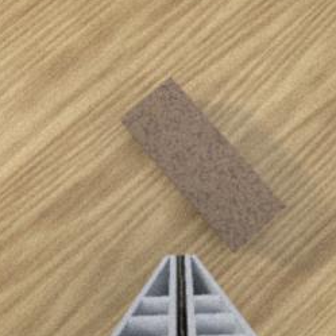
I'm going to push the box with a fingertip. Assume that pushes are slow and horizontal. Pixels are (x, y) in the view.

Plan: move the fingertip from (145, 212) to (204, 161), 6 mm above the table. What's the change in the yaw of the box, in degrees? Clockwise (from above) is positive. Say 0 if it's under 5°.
0
